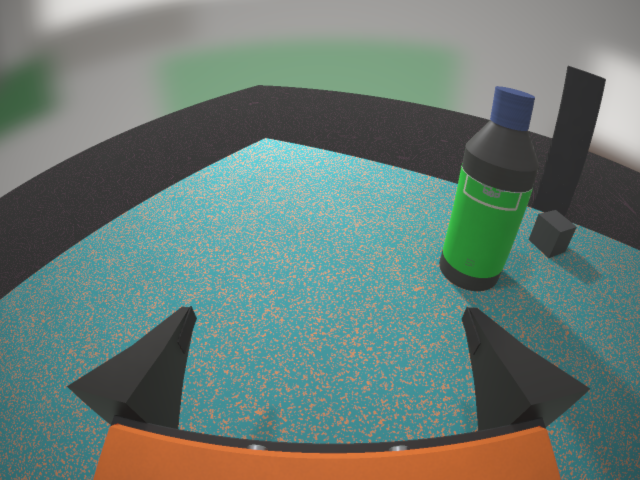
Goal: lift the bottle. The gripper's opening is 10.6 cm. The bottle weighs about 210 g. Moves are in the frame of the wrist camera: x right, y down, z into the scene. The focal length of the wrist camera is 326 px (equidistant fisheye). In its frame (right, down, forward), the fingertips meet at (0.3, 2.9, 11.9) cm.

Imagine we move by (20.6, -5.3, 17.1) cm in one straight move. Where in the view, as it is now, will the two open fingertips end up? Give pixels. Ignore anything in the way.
(480, 214) and (560, 217)

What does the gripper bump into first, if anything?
The bottle
